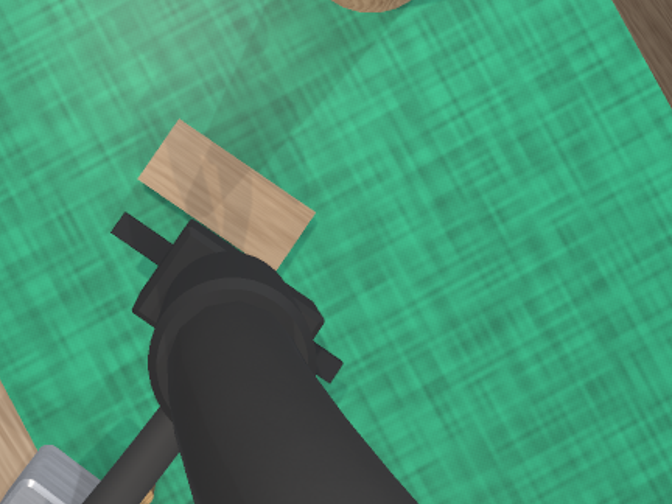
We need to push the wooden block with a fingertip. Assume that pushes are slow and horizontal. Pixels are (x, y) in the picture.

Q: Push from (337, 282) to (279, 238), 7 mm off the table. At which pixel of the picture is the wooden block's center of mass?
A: (226, 194)

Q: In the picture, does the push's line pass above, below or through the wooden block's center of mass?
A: Through it

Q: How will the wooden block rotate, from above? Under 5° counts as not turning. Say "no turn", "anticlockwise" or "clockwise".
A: no turn
